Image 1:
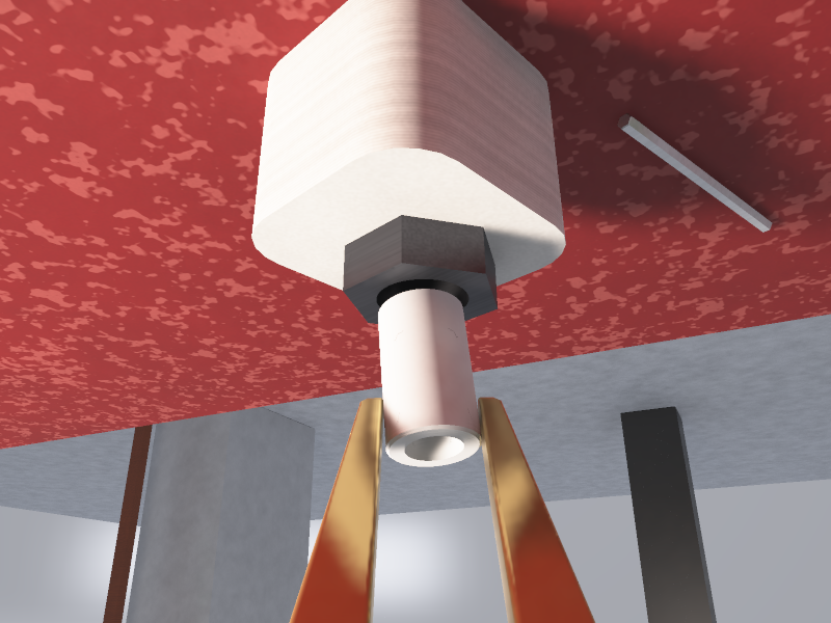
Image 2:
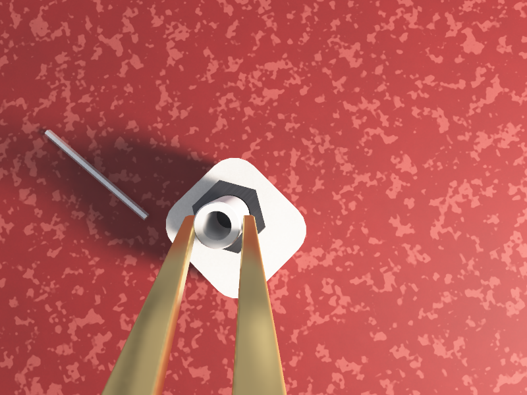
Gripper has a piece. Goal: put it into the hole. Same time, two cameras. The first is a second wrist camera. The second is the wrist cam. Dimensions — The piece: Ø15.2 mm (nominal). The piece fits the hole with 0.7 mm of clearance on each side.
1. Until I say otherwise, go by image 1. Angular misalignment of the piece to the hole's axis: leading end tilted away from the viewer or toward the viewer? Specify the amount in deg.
Away, 10 degrees

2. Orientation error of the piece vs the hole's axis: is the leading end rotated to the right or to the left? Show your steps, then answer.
Leading end at [420, 314]
20 mm back along its center line: [431, 415]
If it were straight, that would be at [421, 424]
The difference has a component of 9.2 px to the right
At about 6.11 px/mm, that's 9.2 / 6.11 = 1.5 mm
Its rear end leans asin(1.5 / 20) = 4° that way, so its leading end points to the left
Final answer: Left

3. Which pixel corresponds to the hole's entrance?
[422, 300]

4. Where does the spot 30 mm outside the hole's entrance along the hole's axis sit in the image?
[424, 467]

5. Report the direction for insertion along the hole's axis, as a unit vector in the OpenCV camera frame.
[-0.01, -0.91, 0.41]

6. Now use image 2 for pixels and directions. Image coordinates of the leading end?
[229, 215]

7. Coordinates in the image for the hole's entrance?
[228, 216]

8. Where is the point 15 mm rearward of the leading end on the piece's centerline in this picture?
[222, 221]

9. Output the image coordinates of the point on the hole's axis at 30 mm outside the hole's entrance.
[220, 210]

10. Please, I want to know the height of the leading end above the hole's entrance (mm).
2.8 mm

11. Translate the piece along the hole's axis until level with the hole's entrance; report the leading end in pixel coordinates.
[229, 216]

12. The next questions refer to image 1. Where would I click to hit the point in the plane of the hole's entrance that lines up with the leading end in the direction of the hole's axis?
[420, 300]

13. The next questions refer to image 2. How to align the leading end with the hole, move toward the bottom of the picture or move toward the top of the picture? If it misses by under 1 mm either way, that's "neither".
neither
